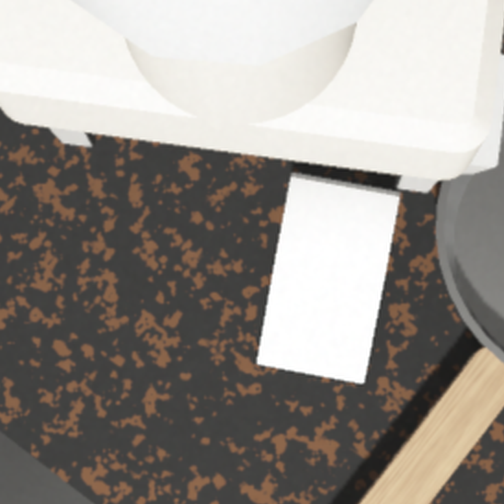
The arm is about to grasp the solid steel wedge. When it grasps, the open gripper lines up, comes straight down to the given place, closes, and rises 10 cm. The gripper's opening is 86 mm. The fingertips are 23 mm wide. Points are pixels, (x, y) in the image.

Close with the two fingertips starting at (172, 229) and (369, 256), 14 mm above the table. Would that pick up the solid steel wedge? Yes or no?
No
